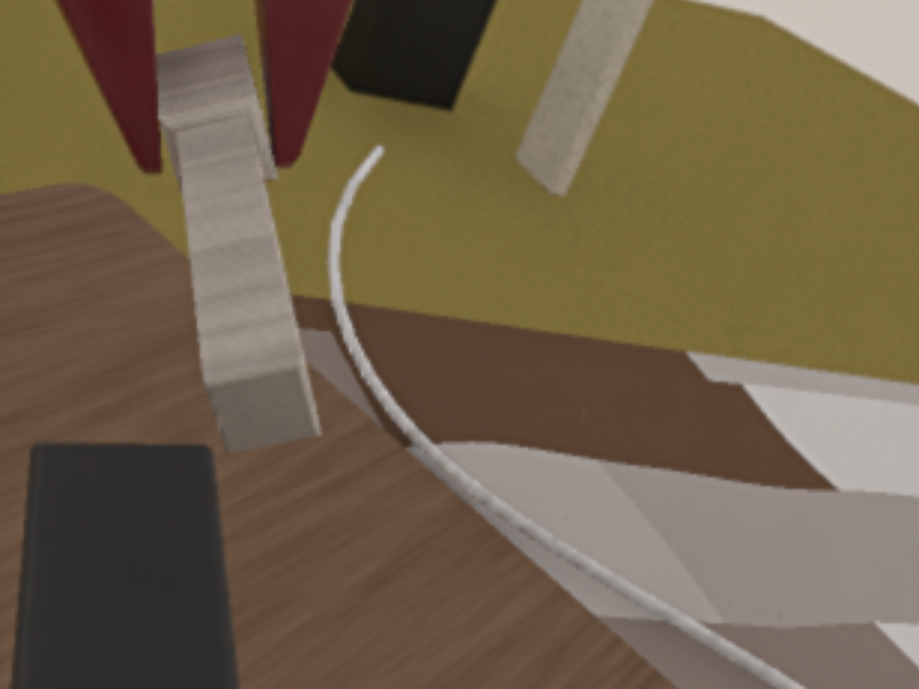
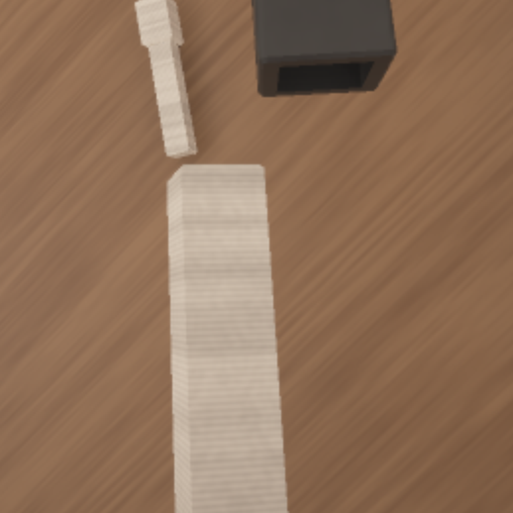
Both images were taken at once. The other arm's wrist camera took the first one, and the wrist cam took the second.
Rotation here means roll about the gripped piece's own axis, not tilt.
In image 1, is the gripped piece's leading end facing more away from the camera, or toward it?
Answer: Toward

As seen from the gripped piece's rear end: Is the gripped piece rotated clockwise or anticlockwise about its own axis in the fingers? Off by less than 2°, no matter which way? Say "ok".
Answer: Clockwise

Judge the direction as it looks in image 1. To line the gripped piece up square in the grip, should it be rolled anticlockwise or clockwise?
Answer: Clockwise

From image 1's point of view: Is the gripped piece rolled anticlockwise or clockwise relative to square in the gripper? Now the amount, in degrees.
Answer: 12° anticlockwise

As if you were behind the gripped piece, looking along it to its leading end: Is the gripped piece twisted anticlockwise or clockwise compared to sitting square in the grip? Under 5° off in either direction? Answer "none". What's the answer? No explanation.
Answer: Clockwise
